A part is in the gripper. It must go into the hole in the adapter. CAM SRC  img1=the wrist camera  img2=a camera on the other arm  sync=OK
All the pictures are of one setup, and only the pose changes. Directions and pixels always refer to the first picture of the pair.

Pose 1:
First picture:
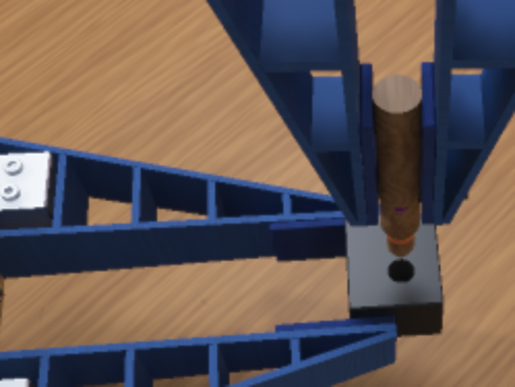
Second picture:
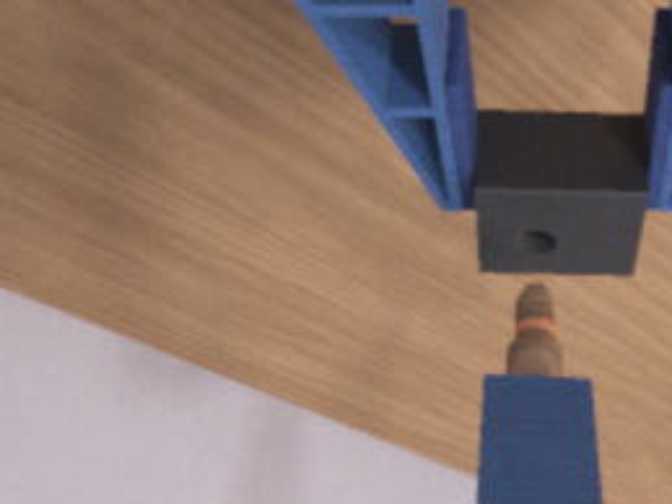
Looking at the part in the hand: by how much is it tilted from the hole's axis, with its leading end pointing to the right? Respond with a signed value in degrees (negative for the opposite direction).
0
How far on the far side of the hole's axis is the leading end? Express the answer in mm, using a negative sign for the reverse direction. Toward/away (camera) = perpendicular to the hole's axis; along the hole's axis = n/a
0.0
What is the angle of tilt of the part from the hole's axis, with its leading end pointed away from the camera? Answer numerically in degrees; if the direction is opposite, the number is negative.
0
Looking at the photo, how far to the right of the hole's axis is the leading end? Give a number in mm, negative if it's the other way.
0.0
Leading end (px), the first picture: (400, 250)
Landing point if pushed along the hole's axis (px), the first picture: (401, 270)
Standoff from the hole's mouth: 8.8 mm

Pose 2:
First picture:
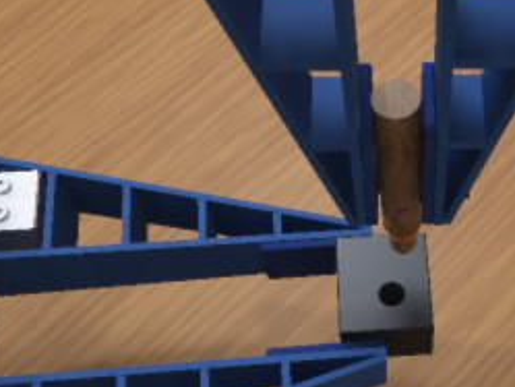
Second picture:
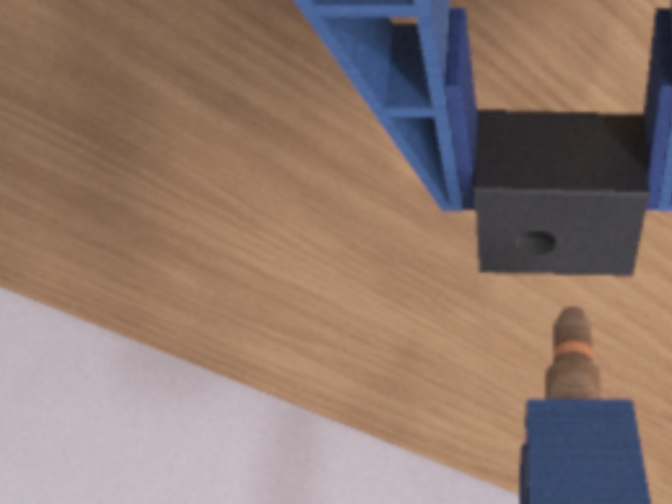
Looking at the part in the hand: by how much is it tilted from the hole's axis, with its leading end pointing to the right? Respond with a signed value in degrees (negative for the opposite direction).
1
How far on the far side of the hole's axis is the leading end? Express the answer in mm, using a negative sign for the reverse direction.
6.1
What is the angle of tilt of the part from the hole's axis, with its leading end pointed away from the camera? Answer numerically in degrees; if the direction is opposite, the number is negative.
0
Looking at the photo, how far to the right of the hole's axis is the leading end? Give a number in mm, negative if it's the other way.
3.2
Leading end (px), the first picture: (403, 247)
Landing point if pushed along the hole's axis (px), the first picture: (404, 271)
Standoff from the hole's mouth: 11.0 mm

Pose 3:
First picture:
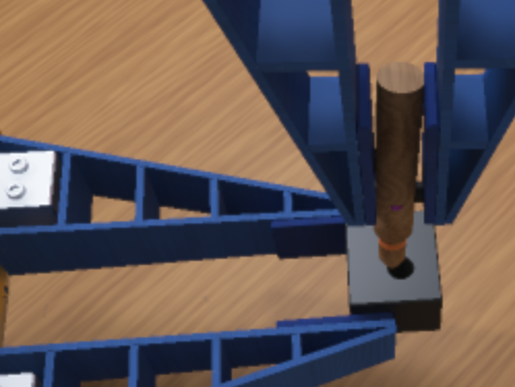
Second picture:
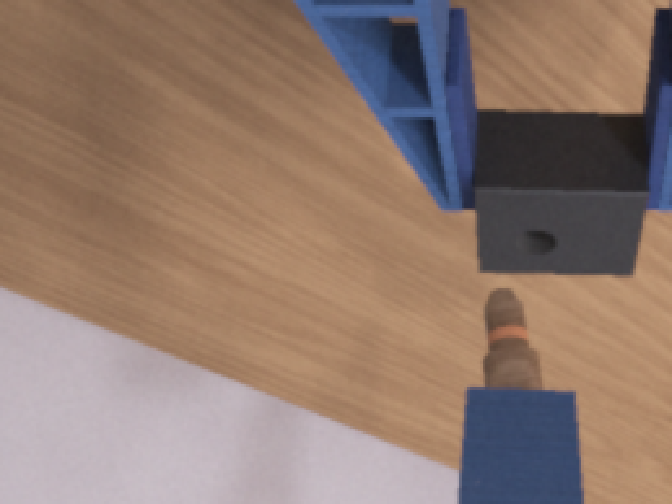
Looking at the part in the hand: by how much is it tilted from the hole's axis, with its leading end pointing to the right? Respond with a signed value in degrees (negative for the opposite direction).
-4
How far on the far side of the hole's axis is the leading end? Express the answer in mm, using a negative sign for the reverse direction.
-5.3
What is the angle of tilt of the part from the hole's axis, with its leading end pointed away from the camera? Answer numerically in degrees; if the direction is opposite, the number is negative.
-8
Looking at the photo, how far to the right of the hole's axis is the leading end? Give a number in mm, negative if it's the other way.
-2.2
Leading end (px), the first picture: (391, 261)
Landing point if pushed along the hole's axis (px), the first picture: (392, 287)
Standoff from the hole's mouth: 11.4 mm
